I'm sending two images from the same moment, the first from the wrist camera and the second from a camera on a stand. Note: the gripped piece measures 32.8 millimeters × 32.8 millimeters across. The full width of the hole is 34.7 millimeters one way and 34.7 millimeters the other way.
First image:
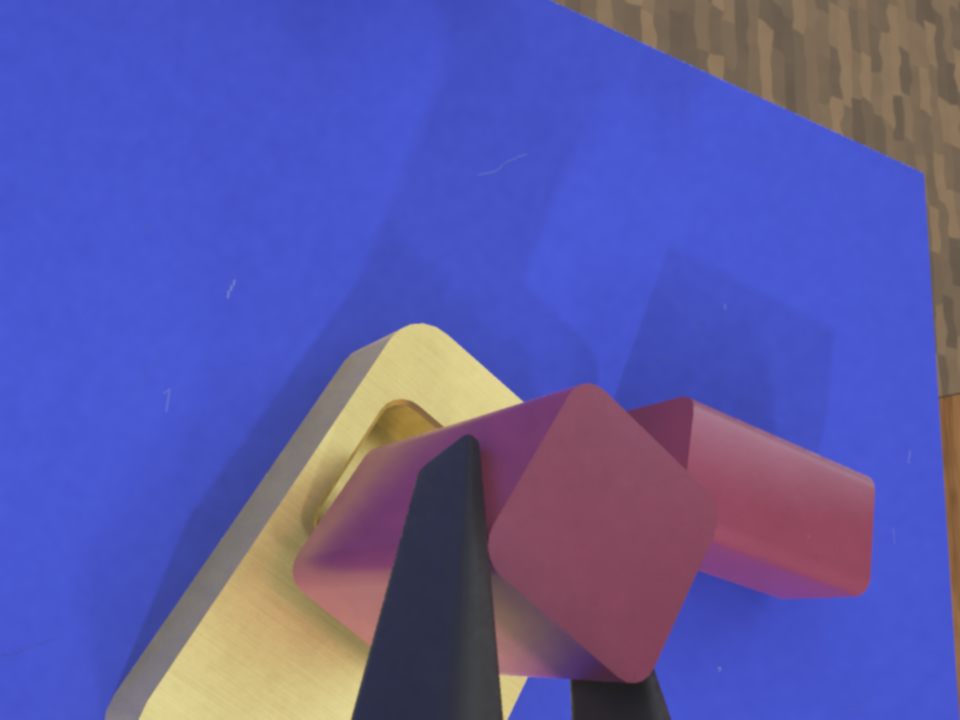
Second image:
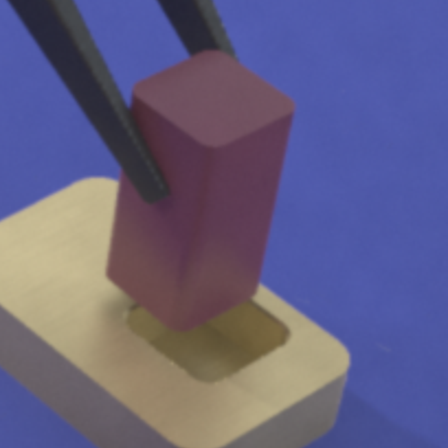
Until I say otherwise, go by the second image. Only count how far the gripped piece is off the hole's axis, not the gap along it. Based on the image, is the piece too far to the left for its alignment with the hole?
Yes
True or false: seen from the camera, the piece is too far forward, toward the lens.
False
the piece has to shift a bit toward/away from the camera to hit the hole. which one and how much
toward, 9 mm
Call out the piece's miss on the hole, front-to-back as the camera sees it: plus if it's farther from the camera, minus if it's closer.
+9 mm
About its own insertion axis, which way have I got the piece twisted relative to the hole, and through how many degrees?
Clockwise, through 2 degrees.
